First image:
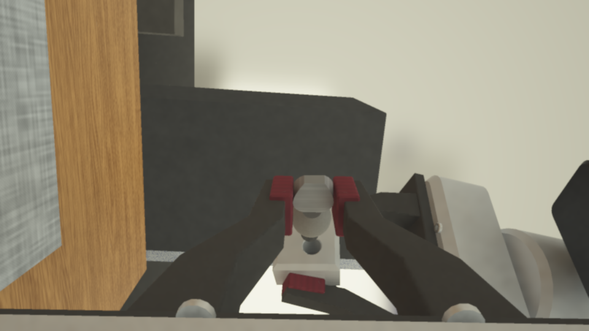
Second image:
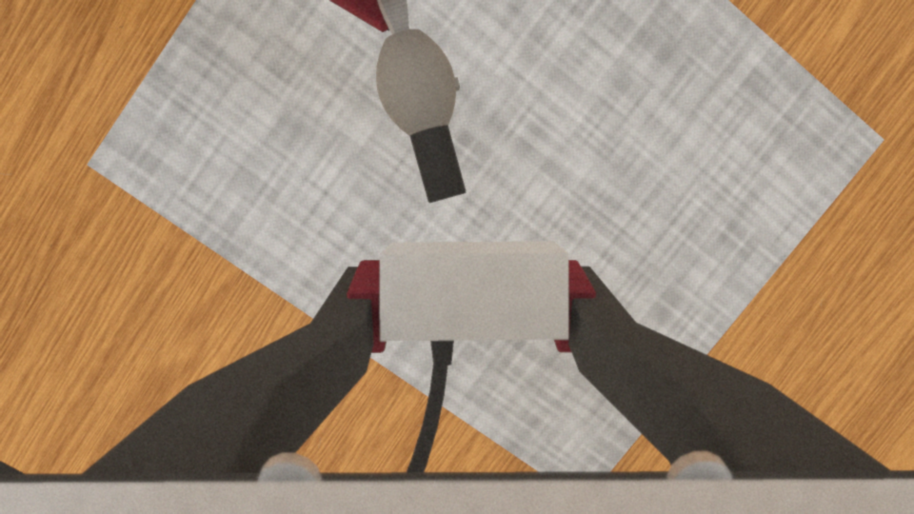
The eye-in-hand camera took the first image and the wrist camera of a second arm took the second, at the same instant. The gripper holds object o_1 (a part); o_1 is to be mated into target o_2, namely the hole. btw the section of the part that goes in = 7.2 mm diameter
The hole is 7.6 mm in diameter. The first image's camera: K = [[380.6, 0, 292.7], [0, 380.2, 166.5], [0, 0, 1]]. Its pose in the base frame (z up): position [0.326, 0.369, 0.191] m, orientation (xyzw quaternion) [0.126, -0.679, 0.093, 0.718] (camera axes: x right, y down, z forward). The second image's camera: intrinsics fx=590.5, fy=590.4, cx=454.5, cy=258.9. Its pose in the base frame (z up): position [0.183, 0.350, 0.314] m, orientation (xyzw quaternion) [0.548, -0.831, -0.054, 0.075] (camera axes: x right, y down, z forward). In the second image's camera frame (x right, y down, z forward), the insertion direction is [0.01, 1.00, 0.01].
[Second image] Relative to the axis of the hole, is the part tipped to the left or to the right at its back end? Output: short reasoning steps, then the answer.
Tip at (447, 198)
30 mm back along its center line: (402, 33)
If it were straight, that would be at (446, 32)
The difference has a component of 44.0 px to the left
At about 5.6 px/mm, that's 44.0 / 5.6 = 7.9 mm
Its back end leans asin(7.9 / 30) = 15° that way, so its tip points to the right
Final answer: left
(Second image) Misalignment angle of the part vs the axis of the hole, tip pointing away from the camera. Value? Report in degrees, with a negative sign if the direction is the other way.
+5
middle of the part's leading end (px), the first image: (309, 233)
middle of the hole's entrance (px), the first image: (311, 245)
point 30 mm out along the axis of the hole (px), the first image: (307, 203)
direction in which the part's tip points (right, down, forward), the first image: [0.01, 0.43, 0.90]
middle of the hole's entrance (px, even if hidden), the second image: (441, 242)
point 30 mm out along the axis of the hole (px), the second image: (440, 76)
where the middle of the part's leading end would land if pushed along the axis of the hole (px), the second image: (447, 242)
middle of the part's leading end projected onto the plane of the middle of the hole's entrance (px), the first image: (310, 243)
